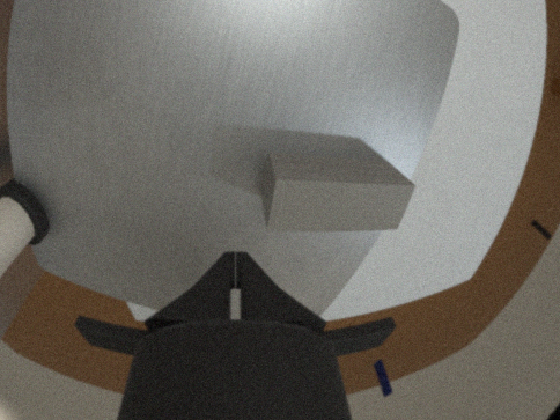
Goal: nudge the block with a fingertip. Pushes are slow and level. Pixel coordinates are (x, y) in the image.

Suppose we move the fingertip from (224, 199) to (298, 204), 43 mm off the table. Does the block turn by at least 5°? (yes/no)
no
